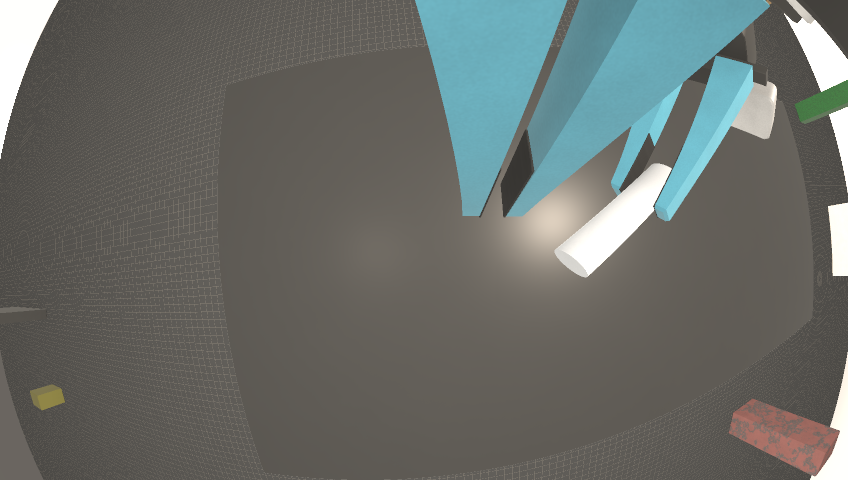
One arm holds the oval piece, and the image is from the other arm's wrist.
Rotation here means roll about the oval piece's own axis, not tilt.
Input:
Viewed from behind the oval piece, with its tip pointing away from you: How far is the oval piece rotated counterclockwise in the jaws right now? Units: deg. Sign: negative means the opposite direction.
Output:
0
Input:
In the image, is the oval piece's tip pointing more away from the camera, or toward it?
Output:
Toward
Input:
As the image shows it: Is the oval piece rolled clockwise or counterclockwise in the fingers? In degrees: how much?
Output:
0 deg
